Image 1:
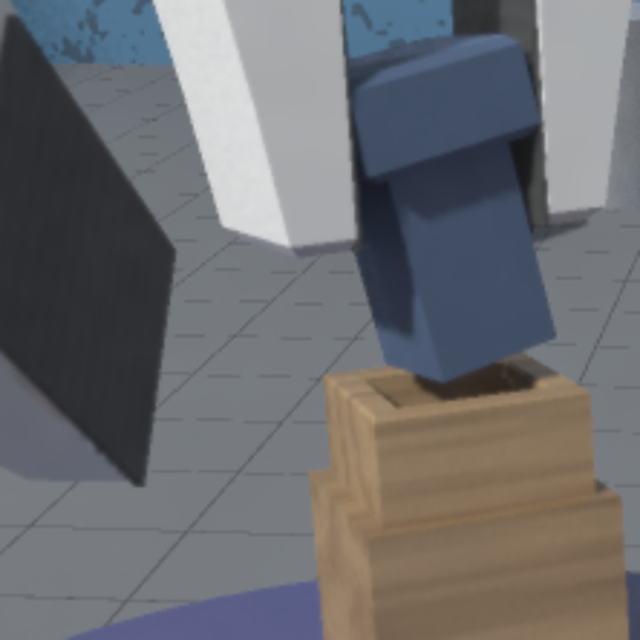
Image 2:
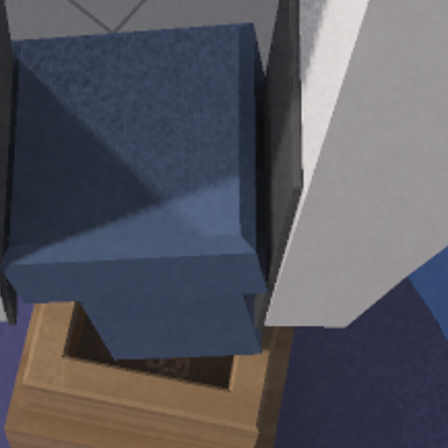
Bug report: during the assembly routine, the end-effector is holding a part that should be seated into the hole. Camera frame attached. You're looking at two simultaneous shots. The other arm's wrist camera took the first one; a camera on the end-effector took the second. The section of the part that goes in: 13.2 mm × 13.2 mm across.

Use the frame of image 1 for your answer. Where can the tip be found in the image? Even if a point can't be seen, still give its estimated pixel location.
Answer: (470, 351)
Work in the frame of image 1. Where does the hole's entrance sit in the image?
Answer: (452, 381)
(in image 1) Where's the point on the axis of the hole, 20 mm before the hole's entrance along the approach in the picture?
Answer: (438, 185)
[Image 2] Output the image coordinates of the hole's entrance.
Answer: (163, 294)
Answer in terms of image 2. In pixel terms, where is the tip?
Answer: (188, 287)
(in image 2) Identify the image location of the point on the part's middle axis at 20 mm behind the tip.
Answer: (150, 196)
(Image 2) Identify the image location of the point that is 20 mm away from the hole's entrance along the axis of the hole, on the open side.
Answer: (169, 214)
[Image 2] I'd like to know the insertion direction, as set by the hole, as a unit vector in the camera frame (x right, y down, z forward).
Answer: [-0.01, 0.35, 0.94]
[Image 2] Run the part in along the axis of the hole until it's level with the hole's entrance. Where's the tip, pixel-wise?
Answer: (186, 297)
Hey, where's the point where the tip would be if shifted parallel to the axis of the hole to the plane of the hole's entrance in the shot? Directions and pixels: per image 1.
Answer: (472, 378)
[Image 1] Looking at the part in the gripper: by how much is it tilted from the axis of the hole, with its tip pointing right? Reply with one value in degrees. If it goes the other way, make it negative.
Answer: 11
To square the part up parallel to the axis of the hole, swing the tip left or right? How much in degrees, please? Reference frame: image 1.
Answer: 11° left
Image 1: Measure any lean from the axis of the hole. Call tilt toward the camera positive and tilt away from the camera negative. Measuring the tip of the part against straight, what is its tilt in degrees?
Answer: -3°
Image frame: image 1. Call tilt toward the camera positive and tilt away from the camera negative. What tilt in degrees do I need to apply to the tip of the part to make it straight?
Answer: +3°
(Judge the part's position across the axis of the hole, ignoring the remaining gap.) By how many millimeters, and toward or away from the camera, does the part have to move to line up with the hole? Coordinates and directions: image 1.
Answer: 0.7 mm toward the camera.
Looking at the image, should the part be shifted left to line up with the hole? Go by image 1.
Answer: Yes
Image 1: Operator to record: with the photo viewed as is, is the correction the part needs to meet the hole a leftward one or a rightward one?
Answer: Leftward
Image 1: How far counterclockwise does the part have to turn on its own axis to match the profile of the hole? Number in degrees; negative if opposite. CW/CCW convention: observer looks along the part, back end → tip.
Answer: -11
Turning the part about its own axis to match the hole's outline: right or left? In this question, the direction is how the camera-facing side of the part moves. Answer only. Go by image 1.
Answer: left
